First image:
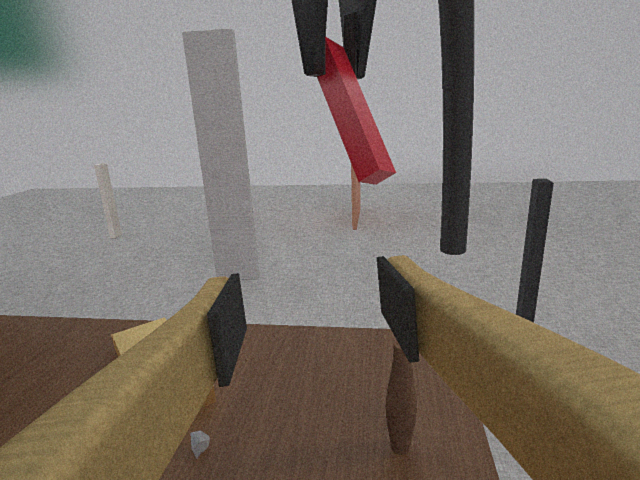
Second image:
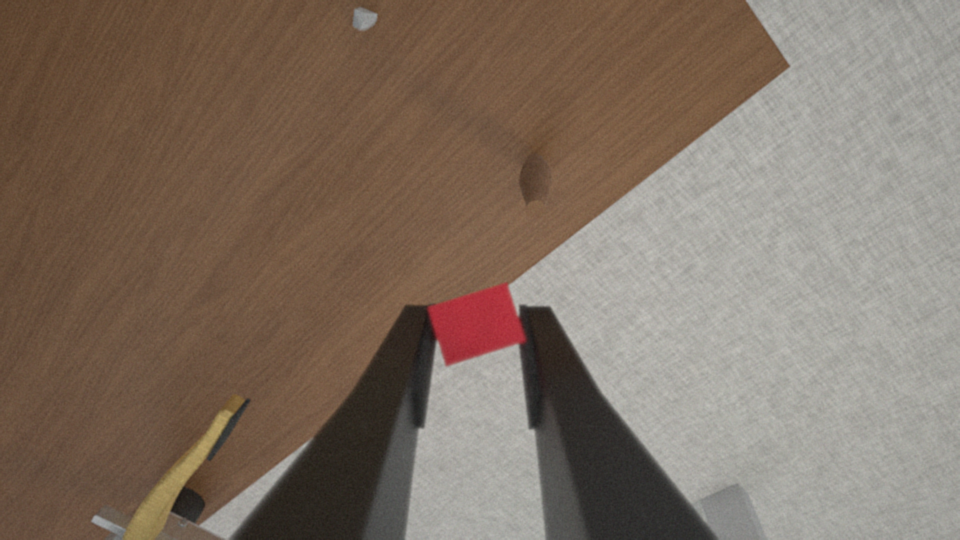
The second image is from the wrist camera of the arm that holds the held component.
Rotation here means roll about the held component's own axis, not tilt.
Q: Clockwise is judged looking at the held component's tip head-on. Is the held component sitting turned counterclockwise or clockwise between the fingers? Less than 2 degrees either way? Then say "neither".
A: Clockwise
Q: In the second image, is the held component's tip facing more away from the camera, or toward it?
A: Away
